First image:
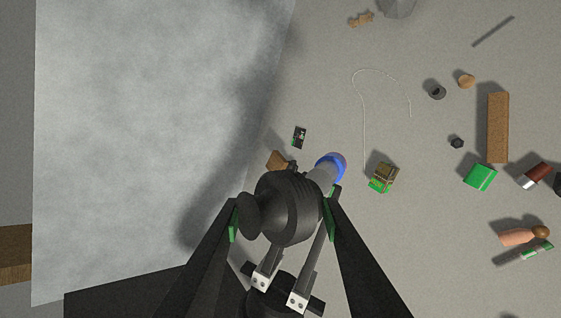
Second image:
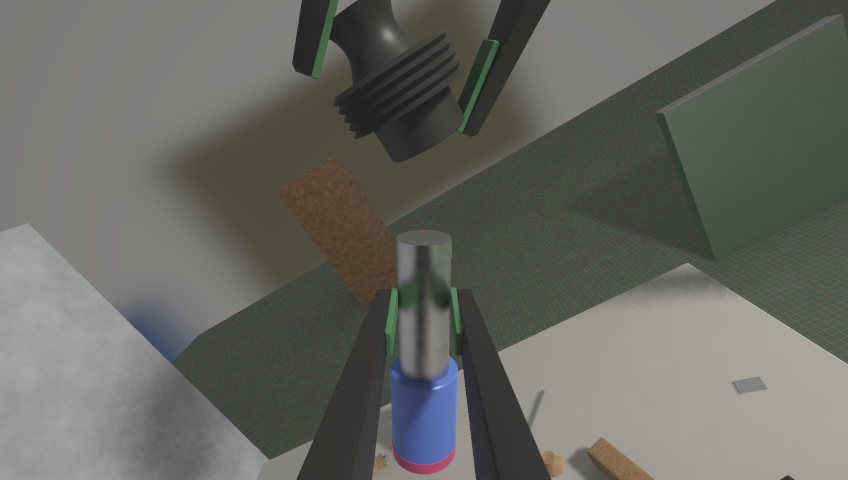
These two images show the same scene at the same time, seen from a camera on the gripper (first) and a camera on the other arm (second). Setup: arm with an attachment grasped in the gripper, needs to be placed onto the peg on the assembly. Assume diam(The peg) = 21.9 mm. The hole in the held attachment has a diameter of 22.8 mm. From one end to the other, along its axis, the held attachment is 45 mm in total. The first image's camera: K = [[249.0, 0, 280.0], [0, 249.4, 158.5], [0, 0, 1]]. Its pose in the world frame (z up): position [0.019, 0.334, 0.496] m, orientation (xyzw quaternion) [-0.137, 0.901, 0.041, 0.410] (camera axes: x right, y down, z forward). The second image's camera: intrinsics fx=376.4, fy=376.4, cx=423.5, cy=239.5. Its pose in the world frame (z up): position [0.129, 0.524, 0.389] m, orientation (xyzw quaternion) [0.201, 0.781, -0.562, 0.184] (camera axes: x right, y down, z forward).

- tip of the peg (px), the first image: (317,182)
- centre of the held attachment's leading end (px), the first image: (307,201)
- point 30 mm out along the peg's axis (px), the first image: (309,191)
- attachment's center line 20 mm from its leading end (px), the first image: (283,206)
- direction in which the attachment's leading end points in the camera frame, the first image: [0.77, -0.06, 0.64]
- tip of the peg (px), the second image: (424,237)
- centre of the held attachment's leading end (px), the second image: (428,139)
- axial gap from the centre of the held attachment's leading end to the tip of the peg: 37.6 mm
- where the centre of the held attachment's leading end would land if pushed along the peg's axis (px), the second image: (427,240)
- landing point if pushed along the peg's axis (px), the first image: (317,188)
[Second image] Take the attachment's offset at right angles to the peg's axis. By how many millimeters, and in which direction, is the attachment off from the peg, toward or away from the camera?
4.1 mm toward the camera
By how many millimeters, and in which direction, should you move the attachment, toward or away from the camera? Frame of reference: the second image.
4.1 mm away from the camera
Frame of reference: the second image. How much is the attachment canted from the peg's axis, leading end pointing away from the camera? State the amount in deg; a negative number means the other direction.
11
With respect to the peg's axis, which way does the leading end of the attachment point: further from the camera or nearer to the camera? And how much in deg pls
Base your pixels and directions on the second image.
11° further
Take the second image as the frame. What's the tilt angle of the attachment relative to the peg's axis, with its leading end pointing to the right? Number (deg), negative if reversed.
30
